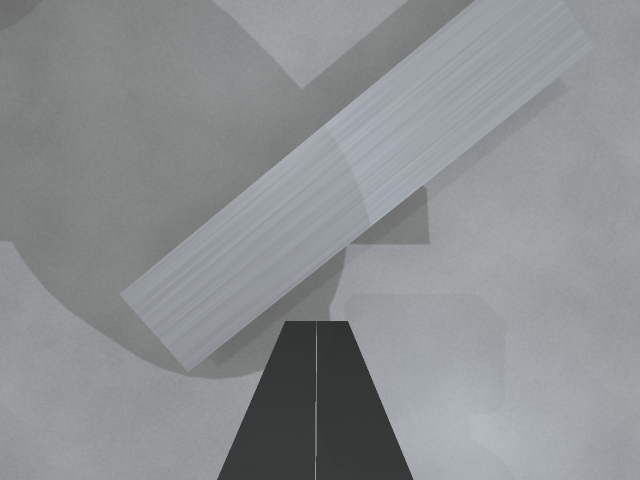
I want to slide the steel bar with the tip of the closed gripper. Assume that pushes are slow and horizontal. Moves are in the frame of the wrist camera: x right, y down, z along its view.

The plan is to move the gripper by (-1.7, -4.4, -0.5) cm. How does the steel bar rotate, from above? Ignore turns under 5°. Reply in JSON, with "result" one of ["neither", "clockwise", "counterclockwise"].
{"result": "clockwise"}
